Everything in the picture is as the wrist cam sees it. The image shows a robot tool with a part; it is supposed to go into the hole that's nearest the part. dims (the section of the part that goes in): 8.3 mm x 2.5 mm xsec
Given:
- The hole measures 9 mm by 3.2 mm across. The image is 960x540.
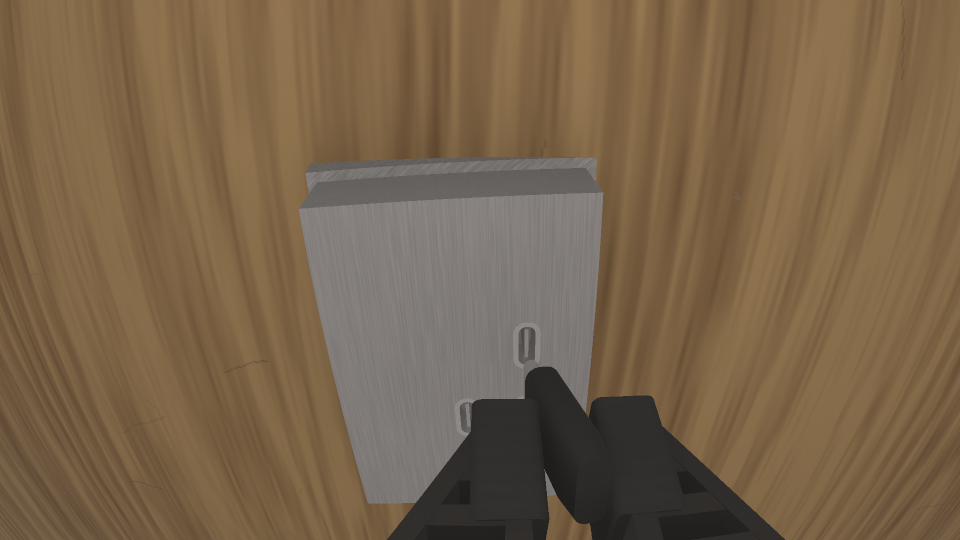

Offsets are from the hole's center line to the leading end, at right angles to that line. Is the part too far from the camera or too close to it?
Too close to the camera, by 1 mm.

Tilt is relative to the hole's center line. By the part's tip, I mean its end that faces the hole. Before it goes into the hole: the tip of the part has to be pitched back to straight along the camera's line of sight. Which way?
Toward the lens

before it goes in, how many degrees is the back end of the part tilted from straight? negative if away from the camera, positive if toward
+11°

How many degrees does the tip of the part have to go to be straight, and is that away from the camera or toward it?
11°, toward the camera

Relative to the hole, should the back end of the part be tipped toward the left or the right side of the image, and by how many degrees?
Toward the left side, 10 degrees

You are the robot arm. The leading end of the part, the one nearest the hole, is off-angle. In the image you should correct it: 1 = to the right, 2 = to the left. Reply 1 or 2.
1

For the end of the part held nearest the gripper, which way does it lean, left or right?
right
